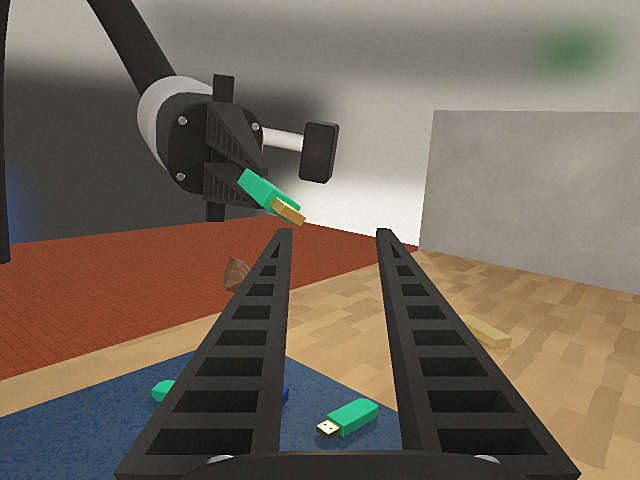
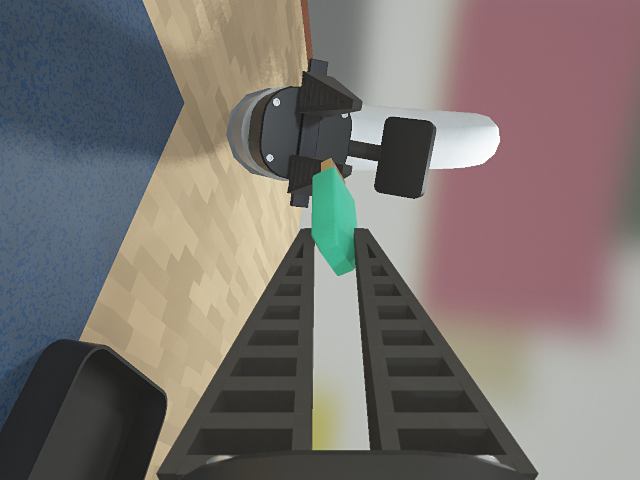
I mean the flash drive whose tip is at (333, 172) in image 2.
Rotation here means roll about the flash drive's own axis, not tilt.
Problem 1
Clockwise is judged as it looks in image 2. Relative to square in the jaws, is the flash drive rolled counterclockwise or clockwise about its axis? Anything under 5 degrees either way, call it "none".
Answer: counterclockwise

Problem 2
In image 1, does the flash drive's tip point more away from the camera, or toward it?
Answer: toward

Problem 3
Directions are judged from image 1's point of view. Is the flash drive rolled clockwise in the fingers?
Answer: yes

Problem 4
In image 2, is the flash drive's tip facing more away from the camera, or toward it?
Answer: away
